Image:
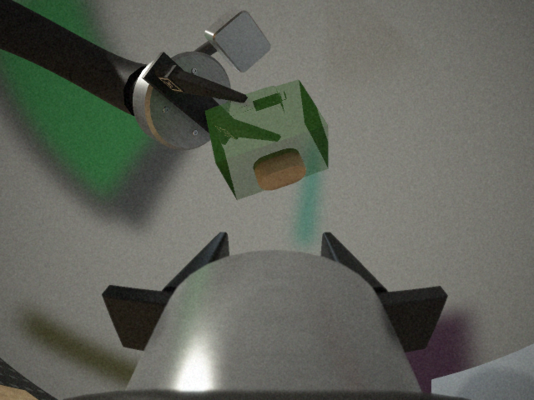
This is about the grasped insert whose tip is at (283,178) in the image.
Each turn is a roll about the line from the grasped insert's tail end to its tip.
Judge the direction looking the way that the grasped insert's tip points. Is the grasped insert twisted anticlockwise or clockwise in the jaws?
anticlockwise
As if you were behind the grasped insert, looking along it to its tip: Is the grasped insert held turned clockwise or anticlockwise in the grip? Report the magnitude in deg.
anticlockwise, 18°
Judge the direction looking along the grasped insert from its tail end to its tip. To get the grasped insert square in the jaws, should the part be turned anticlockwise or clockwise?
clockwise
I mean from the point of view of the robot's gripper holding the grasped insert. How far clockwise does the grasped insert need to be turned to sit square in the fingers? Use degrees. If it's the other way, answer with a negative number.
18
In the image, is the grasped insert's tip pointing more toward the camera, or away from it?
toward
